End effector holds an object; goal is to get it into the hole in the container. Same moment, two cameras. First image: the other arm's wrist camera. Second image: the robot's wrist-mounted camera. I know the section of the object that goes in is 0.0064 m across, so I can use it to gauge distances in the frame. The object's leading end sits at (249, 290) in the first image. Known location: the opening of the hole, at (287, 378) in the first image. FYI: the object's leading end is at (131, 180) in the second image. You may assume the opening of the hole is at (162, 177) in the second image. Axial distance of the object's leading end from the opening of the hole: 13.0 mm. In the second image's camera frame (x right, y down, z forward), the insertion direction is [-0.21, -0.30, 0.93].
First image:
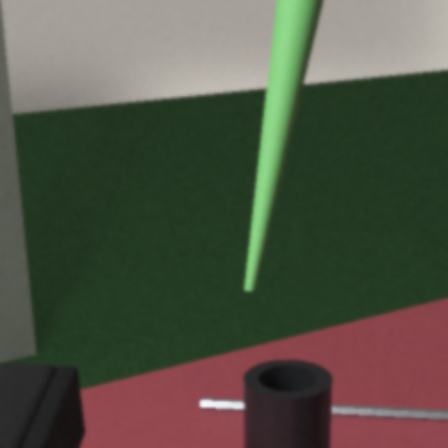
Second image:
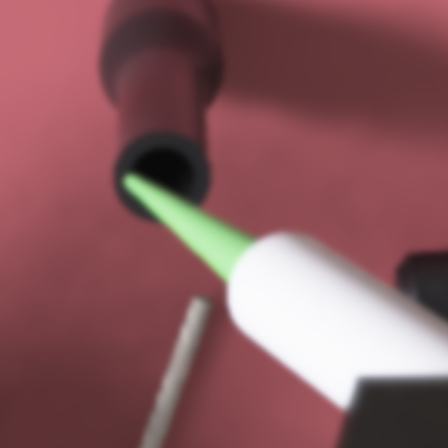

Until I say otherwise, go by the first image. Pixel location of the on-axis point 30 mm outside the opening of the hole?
(289, 159)
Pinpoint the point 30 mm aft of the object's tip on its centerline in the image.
(290, 56)
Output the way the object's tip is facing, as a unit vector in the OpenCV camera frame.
[-0.18, 0.98, 0.09]
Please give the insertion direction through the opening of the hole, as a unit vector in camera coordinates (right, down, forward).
[-0.03, 0.91, 0.42]
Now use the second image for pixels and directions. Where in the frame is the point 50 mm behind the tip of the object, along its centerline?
(316, 310)
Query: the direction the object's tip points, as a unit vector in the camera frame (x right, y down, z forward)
[-0.55, -0.24, 0.80]
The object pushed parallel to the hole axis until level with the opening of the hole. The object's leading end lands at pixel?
(132, 149)
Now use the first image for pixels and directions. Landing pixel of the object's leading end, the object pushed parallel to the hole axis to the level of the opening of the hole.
(250, 381)
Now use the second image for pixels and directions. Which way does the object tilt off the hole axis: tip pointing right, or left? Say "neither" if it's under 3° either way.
left
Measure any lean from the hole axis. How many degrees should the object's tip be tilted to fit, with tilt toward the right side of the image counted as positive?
21°
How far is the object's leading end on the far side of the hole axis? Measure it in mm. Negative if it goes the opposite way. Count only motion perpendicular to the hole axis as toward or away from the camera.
-3.6
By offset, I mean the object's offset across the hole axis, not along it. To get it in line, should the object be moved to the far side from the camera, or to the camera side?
To the far side from the camera, 3.6 mm.
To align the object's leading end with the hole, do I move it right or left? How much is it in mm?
right, 3.7 mm
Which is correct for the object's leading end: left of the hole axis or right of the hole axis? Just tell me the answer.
left
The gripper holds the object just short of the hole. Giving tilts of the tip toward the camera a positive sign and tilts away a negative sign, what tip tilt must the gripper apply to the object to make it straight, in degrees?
+2°
